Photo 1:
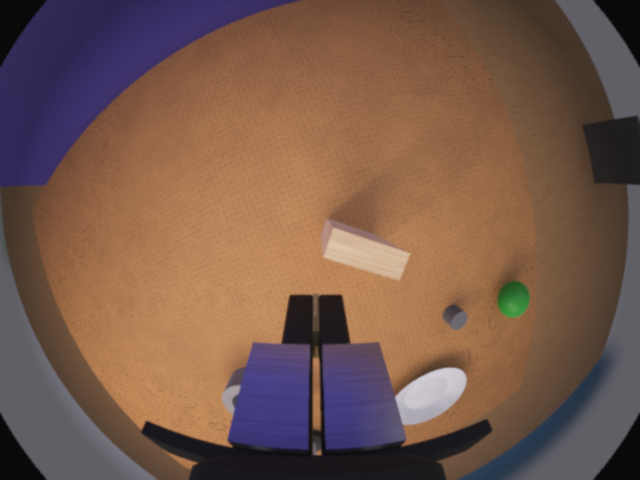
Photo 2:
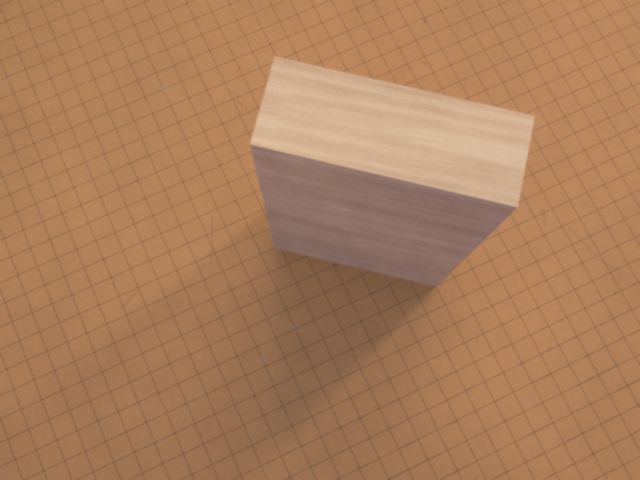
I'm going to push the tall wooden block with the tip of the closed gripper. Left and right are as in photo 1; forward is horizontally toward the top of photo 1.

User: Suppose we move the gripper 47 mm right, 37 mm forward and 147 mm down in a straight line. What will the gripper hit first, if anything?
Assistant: The tall wooden block
